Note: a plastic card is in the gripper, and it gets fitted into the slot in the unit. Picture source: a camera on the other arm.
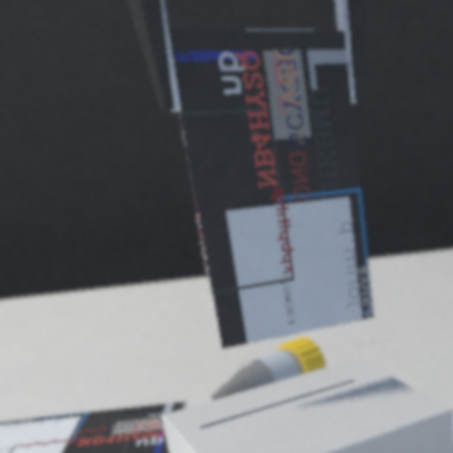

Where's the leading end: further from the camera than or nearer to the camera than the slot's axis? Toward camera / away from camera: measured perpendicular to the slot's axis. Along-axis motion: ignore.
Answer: further
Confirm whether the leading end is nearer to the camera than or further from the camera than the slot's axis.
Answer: further
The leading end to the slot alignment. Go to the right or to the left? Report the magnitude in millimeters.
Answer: left, 9 mm
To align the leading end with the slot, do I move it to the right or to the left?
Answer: left
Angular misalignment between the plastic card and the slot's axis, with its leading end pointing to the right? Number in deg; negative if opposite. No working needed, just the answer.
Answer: 1
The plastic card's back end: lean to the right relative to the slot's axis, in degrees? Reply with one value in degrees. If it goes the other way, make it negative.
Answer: -1
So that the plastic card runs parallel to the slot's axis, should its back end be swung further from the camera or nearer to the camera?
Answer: nearer
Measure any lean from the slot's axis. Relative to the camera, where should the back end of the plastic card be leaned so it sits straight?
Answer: Toward the camera
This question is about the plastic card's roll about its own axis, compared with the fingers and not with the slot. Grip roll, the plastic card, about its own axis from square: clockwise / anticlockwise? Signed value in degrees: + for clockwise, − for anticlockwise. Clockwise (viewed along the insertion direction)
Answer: 2
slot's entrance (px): [282, 402]
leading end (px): [301, 332]
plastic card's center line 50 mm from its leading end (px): [278, 166]
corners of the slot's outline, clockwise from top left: [199, 426], [353, 379], [356, 381], [202, 429]
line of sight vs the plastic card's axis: 80°
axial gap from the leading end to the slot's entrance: 20 mm
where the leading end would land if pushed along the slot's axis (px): [307, 391]
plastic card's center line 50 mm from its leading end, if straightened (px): [283, 166]
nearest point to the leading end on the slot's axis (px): [274, 342]
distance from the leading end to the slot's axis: 11 mm
